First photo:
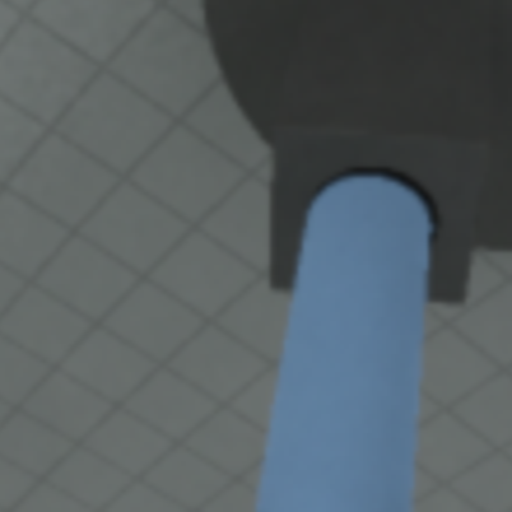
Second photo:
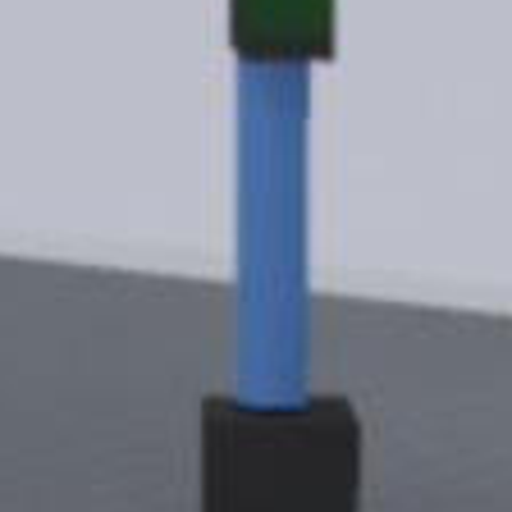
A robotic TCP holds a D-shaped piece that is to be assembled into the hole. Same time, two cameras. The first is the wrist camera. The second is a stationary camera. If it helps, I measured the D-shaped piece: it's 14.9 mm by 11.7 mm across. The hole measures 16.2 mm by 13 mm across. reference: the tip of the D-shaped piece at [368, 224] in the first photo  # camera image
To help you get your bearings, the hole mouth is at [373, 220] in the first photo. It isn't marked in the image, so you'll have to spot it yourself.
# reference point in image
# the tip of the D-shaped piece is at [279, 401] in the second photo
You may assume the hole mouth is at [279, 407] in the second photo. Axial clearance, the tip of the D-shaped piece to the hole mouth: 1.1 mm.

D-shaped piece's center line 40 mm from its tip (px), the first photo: [340, 456]
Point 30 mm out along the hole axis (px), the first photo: [353, 381]
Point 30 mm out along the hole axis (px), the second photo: [279, 228]
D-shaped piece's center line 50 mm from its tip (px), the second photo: [281, 100]
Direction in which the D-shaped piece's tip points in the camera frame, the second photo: [-0.02, 0.95, 0.33]
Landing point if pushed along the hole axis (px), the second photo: [279, 407]
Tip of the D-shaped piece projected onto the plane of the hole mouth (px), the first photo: [369, 219]
